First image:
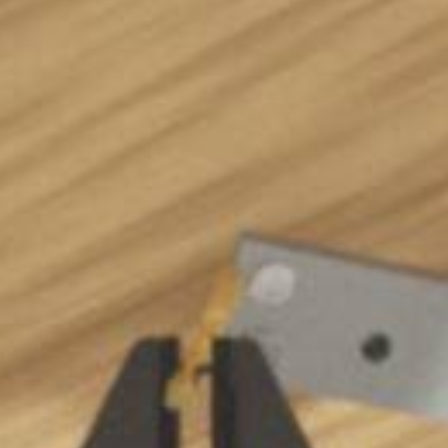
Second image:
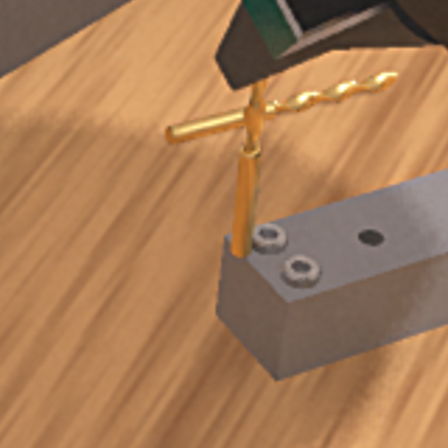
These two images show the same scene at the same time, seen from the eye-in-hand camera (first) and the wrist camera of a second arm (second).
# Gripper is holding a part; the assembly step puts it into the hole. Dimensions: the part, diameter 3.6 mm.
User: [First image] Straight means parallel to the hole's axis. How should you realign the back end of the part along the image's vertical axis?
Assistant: Tilt it up
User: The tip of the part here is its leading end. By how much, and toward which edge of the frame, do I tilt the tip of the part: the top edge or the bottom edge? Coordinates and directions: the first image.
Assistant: 5.2° toward the bottom edge
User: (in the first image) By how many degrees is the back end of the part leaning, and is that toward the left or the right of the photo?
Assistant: 7.7°, toward the left.
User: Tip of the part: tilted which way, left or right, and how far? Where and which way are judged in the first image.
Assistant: 7.7° to the right
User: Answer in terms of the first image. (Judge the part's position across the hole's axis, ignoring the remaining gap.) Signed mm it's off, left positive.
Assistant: 20 mm
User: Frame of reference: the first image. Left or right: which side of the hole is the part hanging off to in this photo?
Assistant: left
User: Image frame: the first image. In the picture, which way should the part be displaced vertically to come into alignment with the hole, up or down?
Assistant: Down
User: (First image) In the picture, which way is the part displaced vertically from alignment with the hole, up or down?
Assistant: Up
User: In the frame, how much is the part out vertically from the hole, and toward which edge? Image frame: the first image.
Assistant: 10 mm, toward the top edge
